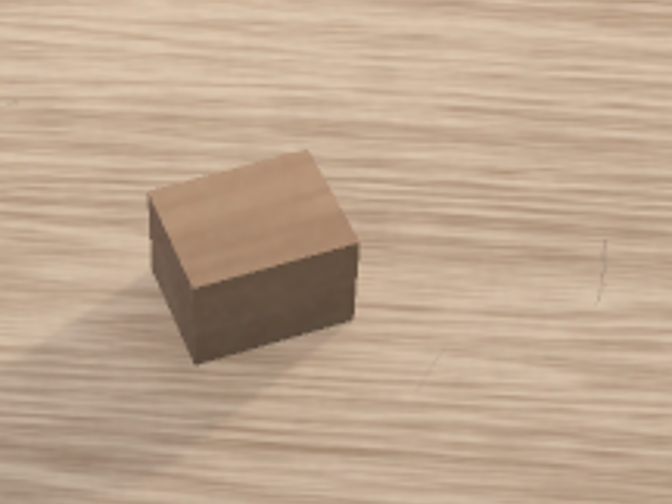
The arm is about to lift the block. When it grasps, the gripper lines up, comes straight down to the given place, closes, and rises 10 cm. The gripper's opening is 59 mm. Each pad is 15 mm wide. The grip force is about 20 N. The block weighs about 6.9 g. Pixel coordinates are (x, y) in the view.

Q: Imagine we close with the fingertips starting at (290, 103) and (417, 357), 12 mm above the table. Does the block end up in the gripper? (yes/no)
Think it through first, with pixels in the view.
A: Way in: clear.
The fingers overlap it by 7 mm from their tips.
Width at the pads: 21 mm
Once gripped, the pads press on it head-on.
Weight: about 6.9 g
Center of mass: (251, 256), 13 mm horizontally from the middle of where it's gripped
The pads can hold that.
Answer: yes
